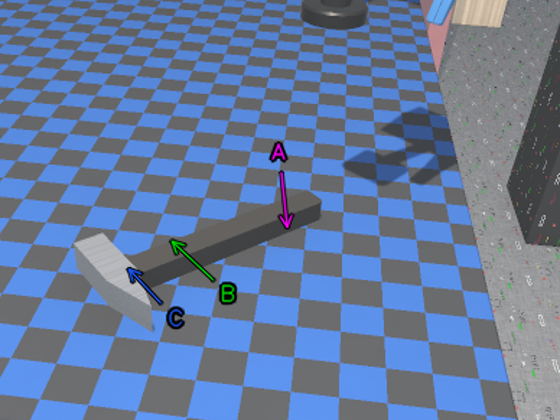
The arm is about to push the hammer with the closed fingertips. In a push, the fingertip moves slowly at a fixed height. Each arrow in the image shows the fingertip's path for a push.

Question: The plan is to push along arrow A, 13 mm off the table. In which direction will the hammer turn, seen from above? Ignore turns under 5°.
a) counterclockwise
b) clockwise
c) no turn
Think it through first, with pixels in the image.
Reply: The push goes from (281, 172) to (287, 227).
In the image, it goes mostly down.
The center of mass is at (127, 271).
The push's line passes right of the center of mass.
Pushing down, right of the center of mass, turns it clockwise.
Answer: b
